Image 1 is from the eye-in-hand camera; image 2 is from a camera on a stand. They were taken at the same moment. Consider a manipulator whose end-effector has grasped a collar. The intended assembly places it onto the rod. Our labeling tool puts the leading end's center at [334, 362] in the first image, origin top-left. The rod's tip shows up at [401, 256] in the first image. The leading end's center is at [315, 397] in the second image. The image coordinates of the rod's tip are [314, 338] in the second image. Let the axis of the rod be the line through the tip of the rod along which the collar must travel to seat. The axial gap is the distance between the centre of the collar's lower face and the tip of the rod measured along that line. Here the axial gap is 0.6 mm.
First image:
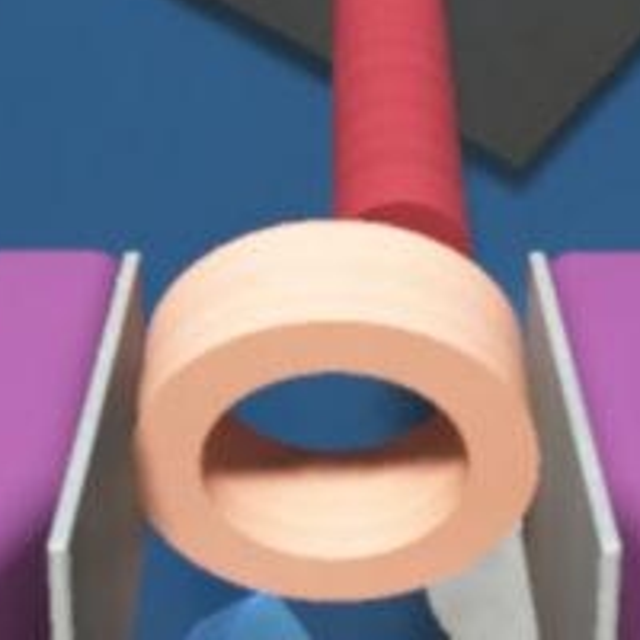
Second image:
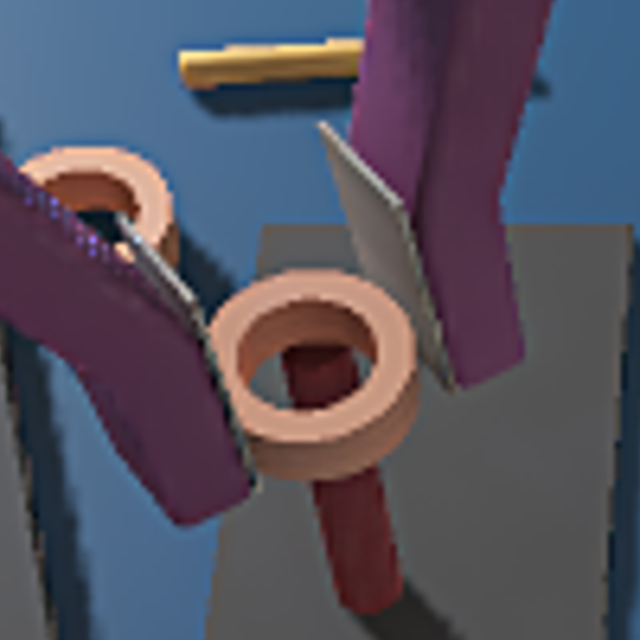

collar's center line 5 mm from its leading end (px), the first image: [334, 424]
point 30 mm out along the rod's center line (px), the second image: [277, 172]
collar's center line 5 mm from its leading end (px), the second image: [310, 371]
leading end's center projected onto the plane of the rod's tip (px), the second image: [316, 400]
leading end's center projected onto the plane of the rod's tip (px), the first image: [334, 356]
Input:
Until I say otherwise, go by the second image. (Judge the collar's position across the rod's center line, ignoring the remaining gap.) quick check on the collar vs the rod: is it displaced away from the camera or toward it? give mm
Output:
toward the camera, 9.1 mm
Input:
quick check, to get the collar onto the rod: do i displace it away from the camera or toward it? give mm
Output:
away from the camera, 9.1 mm
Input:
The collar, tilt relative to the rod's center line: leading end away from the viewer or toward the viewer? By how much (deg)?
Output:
2° away
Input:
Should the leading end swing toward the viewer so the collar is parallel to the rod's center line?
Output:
yes
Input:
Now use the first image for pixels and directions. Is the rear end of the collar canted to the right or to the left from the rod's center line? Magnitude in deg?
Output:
0°
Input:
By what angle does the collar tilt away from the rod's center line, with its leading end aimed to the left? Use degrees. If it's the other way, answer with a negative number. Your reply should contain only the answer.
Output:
0
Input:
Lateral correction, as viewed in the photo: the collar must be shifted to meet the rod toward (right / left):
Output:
Right
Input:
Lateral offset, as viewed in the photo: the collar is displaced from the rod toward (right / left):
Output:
Left
